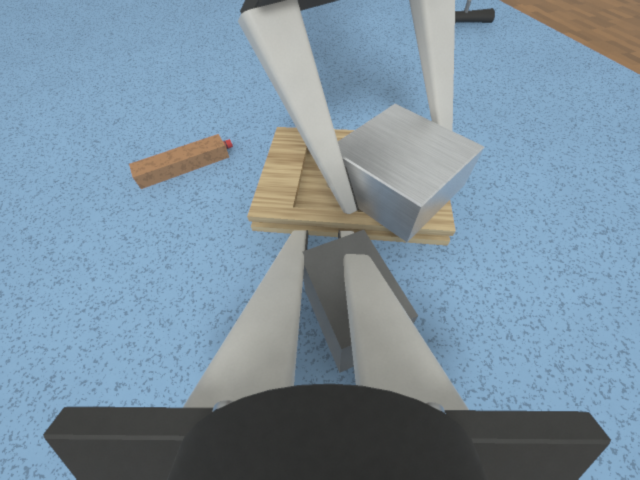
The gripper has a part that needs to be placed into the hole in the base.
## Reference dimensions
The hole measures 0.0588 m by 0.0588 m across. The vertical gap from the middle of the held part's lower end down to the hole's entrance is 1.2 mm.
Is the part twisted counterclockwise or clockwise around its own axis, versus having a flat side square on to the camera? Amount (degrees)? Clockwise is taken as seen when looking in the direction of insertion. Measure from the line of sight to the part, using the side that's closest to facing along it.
26° clockwise
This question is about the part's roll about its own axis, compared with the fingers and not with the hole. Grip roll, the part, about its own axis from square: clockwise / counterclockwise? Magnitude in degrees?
13° counterclockwise
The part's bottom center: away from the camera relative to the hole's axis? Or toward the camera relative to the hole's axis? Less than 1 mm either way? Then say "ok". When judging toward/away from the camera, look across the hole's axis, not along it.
toward
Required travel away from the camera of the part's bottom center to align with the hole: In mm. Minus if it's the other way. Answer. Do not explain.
7
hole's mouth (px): (347,174)
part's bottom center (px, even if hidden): (395,186)
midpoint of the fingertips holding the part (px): (401,186)
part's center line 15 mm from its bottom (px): (400,166)
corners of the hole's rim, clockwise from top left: (307,142), (394,146), (397,214), (292,207)
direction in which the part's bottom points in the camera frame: [0.01, 0.57, 0.82]
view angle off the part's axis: 47°
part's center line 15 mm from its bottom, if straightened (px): (399,166)
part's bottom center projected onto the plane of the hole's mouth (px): (394,188)
